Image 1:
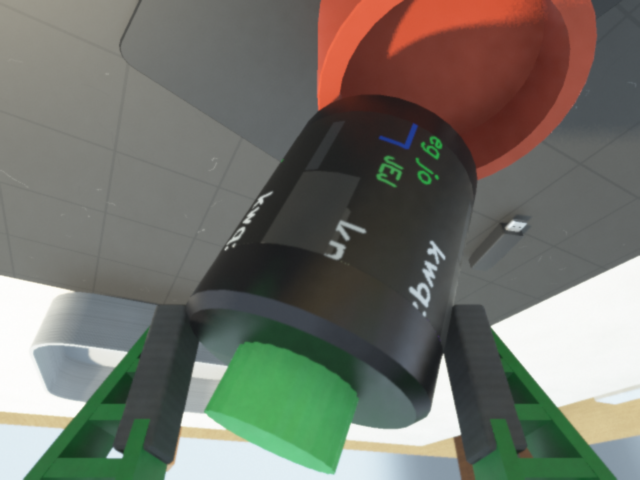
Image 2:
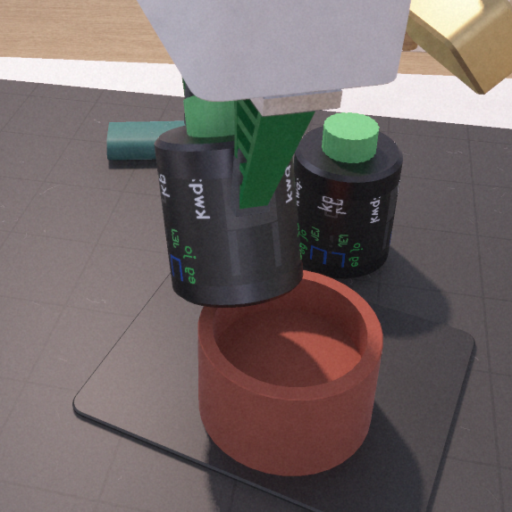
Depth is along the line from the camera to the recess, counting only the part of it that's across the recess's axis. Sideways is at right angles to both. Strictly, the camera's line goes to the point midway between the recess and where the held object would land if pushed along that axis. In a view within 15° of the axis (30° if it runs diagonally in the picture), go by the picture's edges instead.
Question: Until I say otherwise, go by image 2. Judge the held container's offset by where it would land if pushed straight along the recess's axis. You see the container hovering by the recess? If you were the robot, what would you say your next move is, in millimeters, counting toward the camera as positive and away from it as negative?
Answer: +9.2 mm
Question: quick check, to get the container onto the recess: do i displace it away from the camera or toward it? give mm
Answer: toward the camera, 9.2 mm
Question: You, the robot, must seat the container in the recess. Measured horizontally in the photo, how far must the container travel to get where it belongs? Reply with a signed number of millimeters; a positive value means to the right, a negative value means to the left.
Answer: +19.5 mm
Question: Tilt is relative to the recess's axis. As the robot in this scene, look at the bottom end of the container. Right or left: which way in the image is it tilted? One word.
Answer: right
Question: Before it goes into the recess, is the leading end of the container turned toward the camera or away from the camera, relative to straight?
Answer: toward
